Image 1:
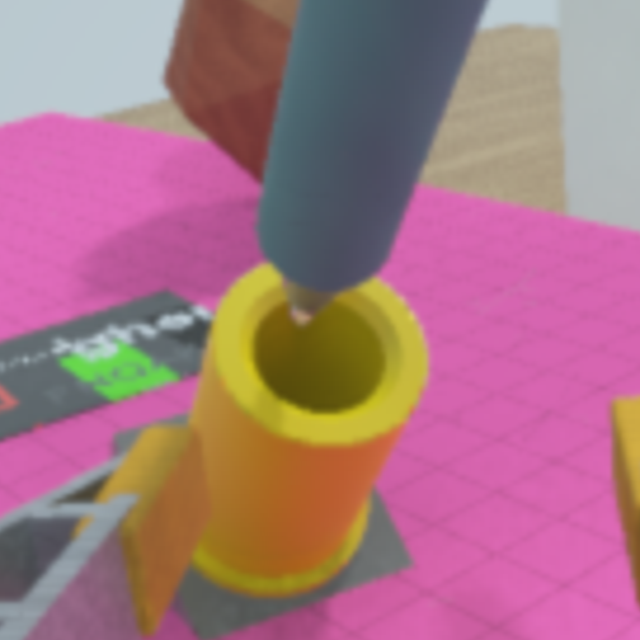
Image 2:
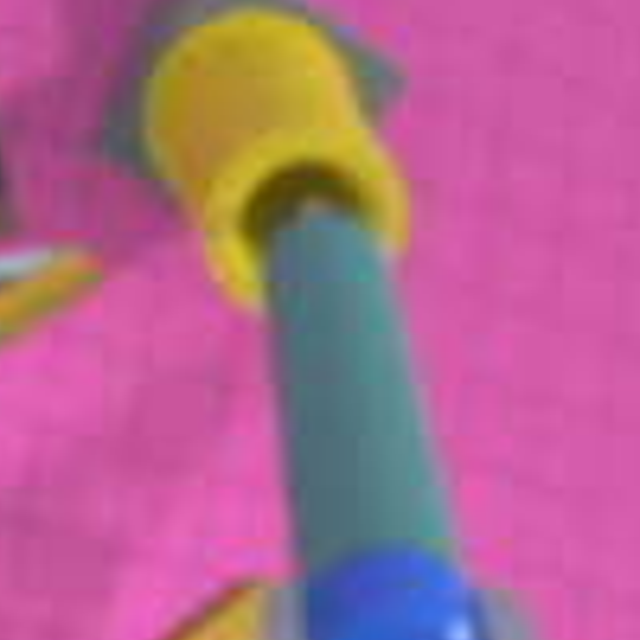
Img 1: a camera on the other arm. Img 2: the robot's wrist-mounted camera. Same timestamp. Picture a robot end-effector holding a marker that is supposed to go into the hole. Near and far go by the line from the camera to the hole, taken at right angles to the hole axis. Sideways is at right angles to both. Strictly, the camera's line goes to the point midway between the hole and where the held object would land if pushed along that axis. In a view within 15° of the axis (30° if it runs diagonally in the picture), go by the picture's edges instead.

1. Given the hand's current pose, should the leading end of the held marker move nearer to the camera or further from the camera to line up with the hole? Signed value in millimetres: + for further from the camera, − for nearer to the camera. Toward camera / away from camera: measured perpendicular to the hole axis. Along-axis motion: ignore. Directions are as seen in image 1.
-1.2
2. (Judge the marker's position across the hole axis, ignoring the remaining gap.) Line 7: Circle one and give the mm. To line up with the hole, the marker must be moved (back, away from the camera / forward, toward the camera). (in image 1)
Forward, toward the camera, 1.2 mm
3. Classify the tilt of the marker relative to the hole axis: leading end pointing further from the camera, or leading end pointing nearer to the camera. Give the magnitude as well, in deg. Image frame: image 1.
7 degrees further
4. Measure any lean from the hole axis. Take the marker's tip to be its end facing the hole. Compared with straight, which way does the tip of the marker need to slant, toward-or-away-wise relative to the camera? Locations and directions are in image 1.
Toward the camera
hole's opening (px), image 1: [321, 346]
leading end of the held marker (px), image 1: [301, 316]
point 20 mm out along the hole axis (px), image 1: [359, 250]
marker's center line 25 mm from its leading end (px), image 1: [331, 207]
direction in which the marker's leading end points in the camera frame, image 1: [-0.28, 0.42, 0.86]
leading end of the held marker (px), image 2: [311, 206]
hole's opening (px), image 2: [304, 227]
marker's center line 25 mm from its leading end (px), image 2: [326, 289]
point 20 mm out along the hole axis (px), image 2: [336, 291]
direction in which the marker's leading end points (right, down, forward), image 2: [0.00, -0.47, 0.89]
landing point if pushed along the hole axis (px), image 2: [307, 199]
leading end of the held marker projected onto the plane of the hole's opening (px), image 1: [297, 328]
